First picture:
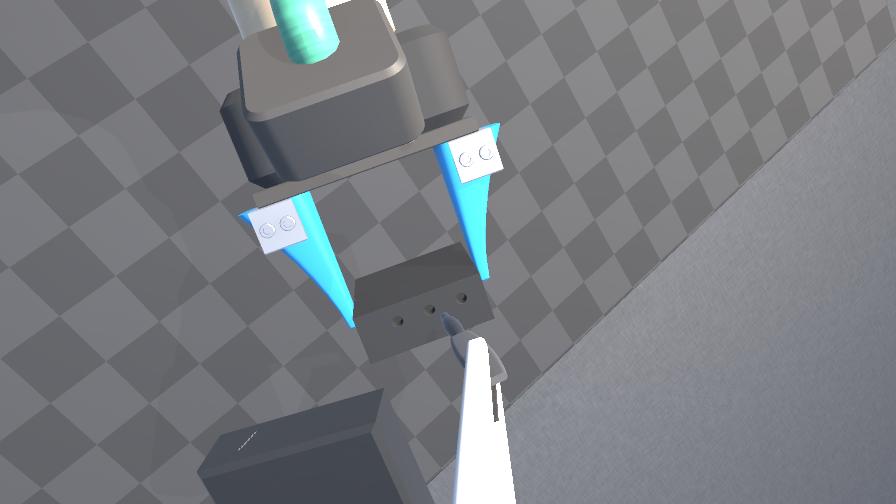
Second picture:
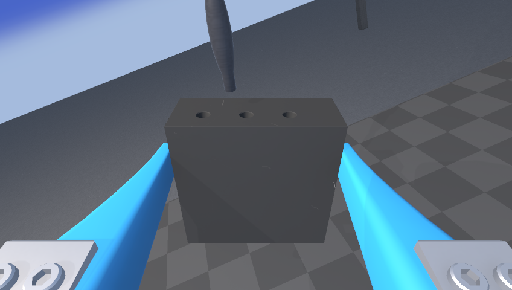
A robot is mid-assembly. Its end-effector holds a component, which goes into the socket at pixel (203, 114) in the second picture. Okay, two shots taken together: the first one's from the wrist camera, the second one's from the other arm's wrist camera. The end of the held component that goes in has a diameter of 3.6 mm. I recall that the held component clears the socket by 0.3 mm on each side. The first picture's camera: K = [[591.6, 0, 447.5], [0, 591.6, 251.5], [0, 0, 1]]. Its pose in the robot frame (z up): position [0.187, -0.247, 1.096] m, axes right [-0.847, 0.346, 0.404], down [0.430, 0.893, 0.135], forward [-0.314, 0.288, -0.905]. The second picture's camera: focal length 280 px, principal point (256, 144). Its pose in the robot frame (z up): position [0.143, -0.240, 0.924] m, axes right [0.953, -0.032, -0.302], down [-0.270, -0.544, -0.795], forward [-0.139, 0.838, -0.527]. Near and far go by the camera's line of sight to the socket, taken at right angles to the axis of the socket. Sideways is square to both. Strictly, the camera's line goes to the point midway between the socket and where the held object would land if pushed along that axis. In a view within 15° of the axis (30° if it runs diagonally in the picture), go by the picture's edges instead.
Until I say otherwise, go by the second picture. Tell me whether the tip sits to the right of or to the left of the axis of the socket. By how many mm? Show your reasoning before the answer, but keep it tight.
Tip at (230, 89), socket at (203, 114)
Gap along the axis ≈ 7.5 mm
Pushed straight in, it lands at (231, 112)
Its miss has a component of 28.8 px to the right
Scale that way ≈ 3.27 px/mm
Offset = 28.8 / 3.27 = 8.8 mm
Answer: Right, 8.8 mm

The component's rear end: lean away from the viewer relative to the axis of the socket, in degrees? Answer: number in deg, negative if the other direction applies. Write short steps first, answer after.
If it were straight, the component would be seen about 68° from end-on
It's seen about 64° from end-on
Its rear end leans 68 - 64 = 4° toward the viewer, so its tip points away from the viewer
Answer: -4

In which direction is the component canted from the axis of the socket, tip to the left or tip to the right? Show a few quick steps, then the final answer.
Tip at (230, 89)
20 mm back along its center line: (217, 18)
If it were straight, that would be at (226, 16)
The difference has a component of 9.5 px to the left
At about 3.94 px/mm, that's 9.5 / 3.94 = 2.4 mm
Its rear end leans asin(2.4 / 20) = 7° that way, so its tip points to the right
Answer: Right
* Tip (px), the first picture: (444, 316)
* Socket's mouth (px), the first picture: (461, 298)
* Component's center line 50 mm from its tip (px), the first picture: (477, 357)
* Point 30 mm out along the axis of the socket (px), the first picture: (474, 327)
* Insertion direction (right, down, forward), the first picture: [-0.13, -0.26, 0.96]
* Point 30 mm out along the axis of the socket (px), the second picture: (190, 5)
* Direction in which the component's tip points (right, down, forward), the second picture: [0.11, 0.78, 0.61]
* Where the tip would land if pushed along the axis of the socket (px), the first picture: (441, 309)

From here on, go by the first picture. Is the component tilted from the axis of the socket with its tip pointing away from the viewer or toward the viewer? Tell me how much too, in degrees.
Away, 5°

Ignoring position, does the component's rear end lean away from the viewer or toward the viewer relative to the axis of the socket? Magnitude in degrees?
Toward, 5°
